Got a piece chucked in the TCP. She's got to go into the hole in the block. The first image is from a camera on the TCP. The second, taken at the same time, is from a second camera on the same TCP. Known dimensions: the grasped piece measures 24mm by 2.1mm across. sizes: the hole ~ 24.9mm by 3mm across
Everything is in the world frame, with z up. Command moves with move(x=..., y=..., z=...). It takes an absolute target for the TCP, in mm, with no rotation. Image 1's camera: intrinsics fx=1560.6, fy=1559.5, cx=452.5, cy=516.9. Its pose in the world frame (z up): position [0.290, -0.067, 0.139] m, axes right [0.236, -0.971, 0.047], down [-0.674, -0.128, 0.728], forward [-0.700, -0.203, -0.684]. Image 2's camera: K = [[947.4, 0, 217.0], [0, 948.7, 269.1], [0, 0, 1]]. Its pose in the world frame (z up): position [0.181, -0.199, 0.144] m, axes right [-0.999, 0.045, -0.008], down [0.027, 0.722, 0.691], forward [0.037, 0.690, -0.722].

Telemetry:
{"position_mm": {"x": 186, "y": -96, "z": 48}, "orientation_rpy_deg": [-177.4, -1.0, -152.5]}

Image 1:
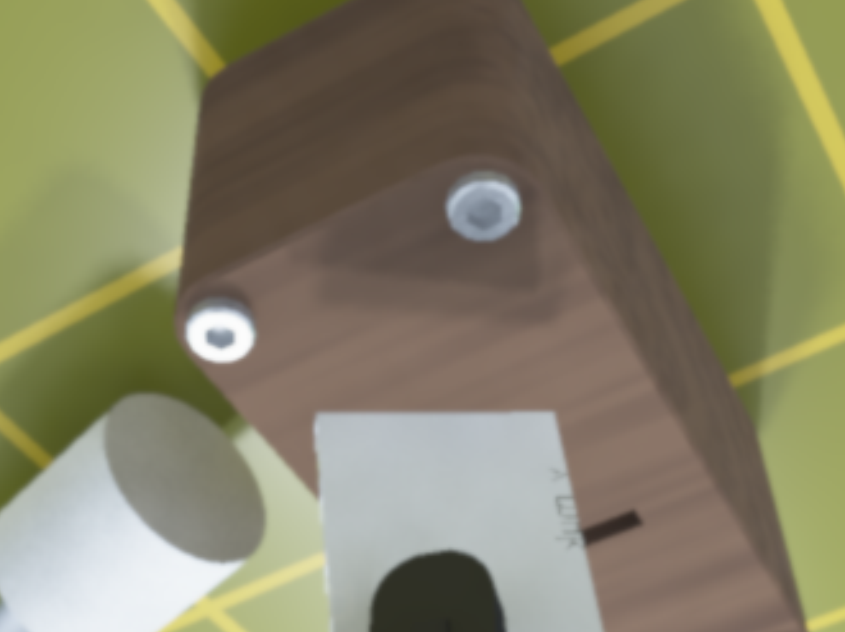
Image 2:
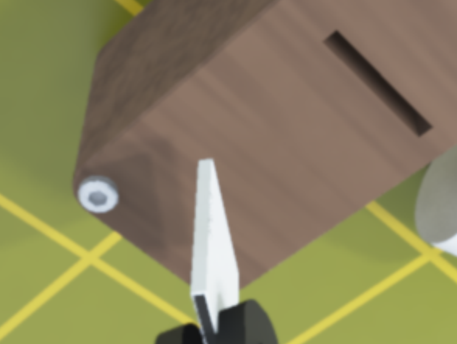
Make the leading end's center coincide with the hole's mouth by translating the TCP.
move(x=160, y=-116, z=40)
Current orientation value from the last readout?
[-177.4, -1.0, -152.5]
